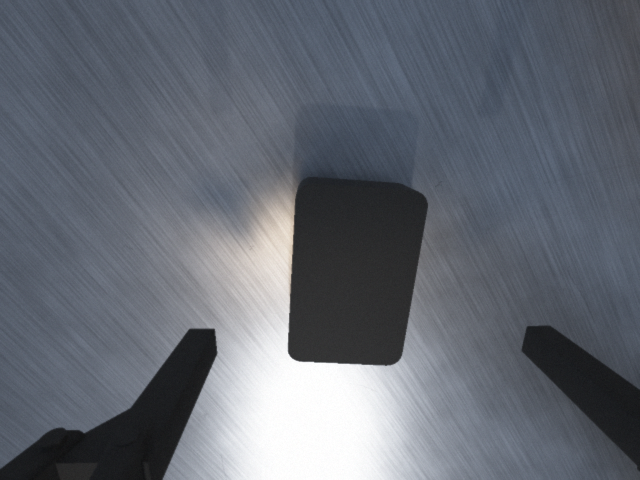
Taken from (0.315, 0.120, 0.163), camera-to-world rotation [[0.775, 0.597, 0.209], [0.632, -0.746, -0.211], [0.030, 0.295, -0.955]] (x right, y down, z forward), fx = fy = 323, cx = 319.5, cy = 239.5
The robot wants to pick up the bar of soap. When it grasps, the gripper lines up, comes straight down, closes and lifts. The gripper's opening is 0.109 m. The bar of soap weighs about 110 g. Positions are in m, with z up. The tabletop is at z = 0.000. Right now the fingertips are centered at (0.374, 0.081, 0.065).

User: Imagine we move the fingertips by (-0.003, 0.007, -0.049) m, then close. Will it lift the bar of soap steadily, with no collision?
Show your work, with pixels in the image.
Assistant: Open fingertips: (247, 269) and (468, 269)
Their height above the table: 0.016 m
Way in: clear.
The fingers overlap it by 0.010 m from their tips.
Width at the pads: 0.057 m
Once gripped, the pads press on it head-on.
Weight: about 110 g
Center of mass: (349, 272), 0.003 m horizontally from the middle of where it's gripped
The pads can hold that.
Answer: Yes

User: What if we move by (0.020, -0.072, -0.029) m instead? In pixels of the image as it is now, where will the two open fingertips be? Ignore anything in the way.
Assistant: (184, 427) and (402, 423)

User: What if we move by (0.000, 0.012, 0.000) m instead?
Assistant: (237, 316) and (551, 314)

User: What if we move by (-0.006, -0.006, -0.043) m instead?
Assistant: (222, 289) and (449, 288)
